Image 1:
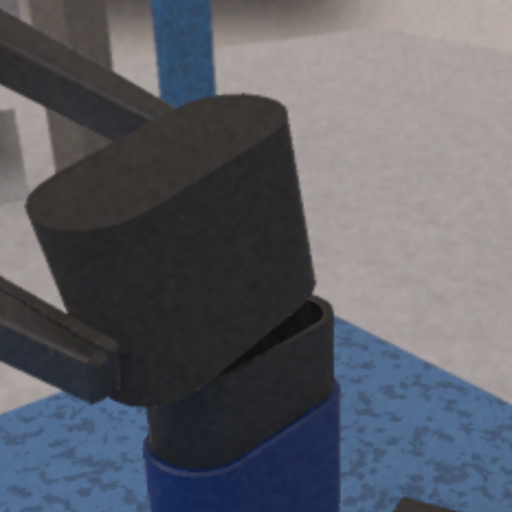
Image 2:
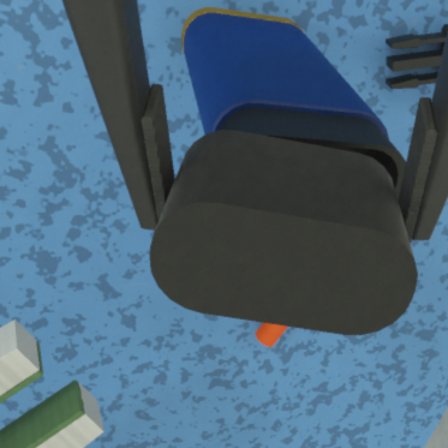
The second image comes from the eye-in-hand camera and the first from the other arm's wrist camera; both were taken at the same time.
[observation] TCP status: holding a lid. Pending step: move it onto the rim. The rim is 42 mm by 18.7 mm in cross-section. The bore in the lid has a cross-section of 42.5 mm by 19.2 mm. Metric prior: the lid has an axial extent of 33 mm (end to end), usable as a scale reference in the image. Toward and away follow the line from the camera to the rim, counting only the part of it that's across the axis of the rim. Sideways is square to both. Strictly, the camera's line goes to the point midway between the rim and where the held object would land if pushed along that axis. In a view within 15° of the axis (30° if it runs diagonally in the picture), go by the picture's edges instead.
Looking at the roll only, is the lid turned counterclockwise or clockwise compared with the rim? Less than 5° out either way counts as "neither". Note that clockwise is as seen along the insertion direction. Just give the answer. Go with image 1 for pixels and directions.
neither

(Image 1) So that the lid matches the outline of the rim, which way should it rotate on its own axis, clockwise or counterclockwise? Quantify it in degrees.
1° counterclockwise

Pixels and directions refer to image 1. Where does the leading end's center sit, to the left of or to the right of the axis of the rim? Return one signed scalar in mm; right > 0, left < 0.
-5.6

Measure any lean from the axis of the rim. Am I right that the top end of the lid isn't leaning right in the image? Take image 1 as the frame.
Yes

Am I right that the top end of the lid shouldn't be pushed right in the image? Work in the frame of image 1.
No

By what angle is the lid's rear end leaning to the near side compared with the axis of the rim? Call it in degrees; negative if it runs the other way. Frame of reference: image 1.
9

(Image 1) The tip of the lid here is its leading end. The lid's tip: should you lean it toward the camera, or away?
toward

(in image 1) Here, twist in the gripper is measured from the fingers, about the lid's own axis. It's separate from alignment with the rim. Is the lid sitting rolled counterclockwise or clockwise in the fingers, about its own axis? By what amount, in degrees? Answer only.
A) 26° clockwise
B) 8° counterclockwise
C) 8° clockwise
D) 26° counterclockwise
C

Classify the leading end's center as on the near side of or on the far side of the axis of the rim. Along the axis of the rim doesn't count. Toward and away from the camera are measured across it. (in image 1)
near side

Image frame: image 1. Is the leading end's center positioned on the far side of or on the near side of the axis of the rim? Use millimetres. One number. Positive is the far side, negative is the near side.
-6.0
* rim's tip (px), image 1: [242, 332]
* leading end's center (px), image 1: [210, 324]
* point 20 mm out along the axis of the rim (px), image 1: [237, 230]
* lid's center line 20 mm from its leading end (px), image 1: [183, 226]
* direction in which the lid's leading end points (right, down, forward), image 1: [0.10, 0.76, 0.64]
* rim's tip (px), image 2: [319, 179]
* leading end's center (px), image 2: [288, 189]
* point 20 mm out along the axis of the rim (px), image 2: [344, 223]
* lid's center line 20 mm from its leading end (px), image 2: [286, 235]
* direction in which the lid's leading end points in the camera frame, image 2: [-0.01, -0.50, 0.86]
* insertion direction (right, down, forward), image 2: [-0.23, -0.52, 0.83]
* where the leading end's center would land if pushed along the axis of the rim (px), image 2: [283, 178]
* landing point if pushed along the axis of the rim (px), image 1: [212, 350]
